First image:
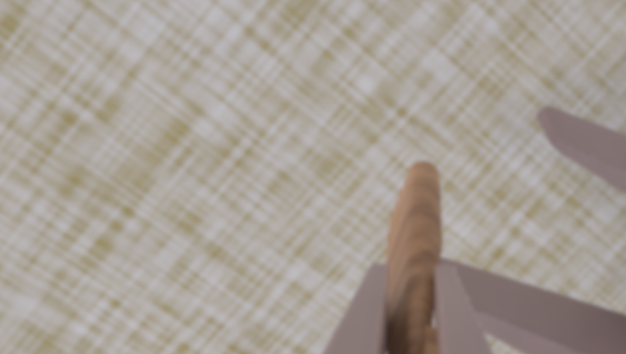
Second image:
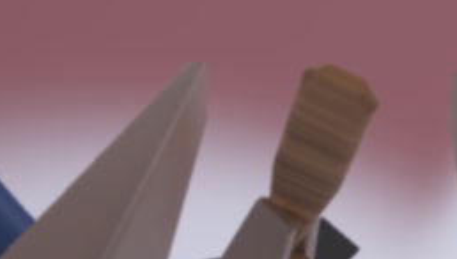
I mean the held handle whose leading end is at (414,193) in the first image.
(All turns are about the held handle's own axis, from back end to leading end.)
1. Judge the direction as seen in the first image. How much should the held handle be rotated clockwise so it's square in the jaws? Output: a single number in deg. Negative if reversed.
-18
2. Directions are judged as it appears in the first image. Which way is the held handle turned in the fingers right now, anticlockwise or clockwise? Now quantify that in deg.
clockwise, 18°
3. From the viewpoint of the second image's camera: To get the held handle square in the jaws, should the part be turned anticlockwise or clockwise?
clockwise
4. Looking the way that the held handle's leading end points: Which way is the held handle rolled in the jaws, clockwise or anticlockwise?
clockwise
